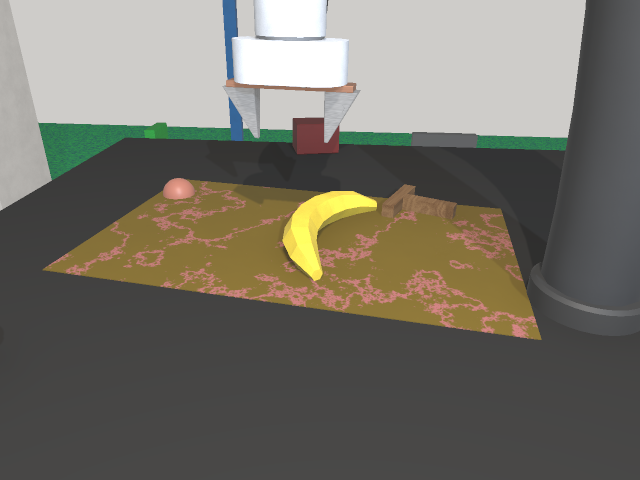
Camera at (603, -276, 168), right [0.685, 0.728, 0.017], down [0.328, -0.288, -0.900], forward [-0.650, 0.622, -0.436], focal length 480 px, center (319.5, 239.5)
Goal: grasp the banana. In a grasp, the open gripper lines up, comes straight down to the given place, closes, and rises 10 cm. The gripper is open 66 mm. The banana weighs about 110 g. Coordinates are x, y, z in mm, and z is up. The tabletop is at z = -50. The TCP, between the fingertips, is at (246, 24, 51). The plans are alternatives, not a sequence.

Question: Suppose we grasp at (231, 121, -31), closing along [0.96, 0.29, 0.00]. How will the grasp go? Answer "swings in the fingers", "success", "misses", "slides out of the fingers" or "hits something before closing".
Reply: slides out of the fingers

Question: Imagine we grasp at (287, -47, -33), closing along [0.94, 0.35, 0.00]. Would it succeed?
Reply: No.

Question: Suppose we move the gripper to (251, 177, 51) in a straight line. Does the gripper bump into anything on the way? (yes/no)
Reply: no
